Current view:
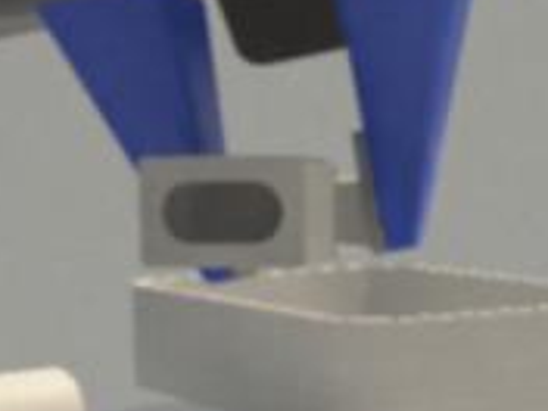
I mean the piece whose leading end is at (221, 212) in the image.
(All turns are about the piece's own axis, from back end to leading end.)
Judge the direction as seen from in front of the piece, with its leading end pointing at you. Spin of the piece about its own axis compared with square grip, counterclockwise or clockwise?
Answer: Clockwise
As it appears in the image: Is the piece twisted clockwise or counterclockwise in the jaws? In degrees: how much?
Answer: Clockwise, 10°
